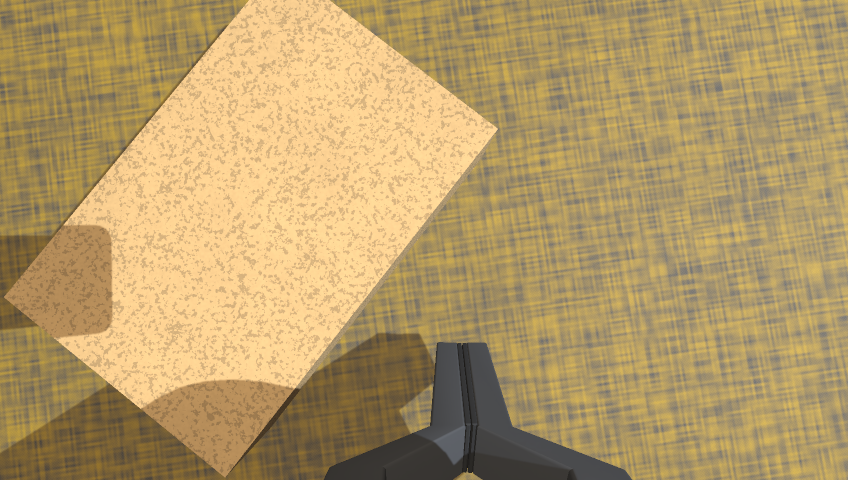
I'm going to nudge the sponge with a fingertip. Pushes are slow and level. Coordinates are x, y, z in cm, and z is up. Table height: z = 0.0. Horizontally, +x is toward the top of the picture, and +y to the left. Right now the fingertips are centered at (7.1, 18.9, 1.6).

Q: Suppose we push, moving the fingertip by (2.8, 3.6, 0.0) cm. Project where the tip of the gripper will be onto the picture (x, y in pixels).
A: (325, 259)

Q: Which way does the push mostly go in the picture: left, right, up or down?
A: left

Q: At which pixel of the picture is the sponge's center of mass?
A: (275, 218)

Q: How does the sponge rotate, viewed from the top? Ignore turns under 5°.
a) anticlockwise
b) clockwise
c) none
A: c
